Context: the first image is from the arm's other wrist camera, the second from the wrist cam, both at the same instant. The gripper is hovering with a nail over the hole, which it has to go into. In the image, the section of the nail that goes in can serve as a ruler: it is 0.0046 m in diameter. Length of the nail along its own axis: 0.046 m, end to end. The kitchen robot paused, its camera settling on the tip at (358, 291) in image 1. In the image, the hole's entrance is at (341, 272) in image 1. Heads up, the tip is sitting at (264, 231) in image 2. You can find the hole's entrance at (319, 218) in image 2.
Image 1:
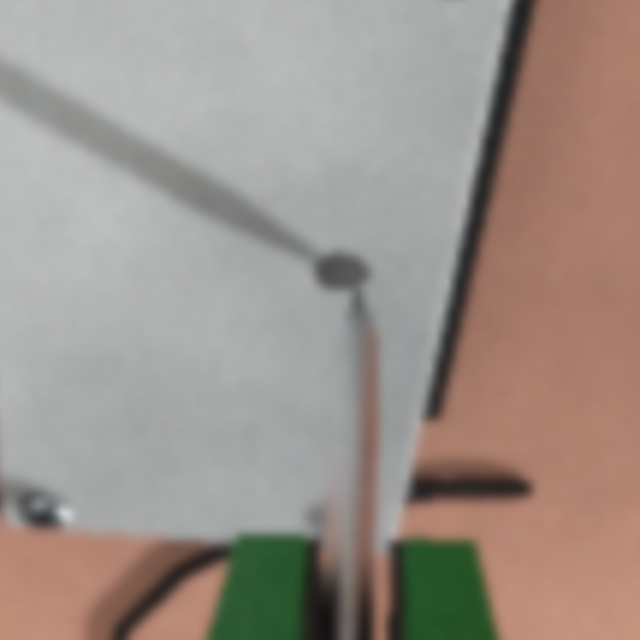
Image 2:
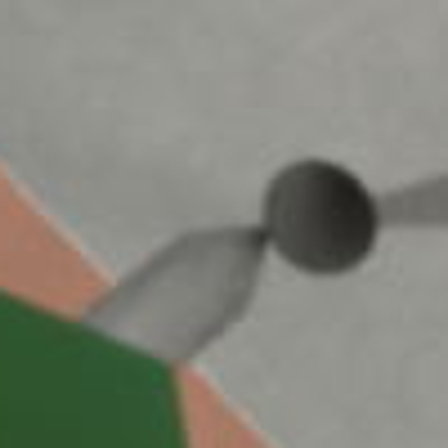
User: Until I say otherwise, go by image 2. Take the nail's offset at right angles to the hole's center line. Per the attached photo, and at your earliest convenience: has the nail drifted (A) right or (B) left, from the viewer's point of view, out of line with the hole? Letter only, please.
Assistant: B
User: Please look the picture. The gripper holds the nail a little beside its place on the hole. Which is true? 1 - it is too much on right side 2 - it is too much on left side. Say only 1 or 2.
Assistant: 2
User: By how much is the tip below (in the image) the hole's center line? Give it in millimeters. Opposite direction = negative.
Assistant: 0.7
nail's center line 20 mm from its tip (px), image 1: (353, 458)
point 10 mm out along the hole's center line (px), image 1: (338, 351)
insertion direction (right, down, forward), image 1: [0.07, -0.80, 0.60]
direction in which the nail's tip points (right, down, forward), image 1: [0.07, -0.80, 0.59]
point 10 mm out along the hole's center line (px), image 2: (240, 289)
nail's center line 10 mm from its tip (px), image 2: (179, 300)
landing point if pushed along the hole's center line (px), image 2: (272, 223)
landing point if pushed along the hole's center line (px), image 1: (359, 282)
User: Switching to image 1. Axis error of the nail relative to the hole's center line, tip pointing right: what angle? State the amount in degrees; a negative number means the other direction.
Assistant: 0
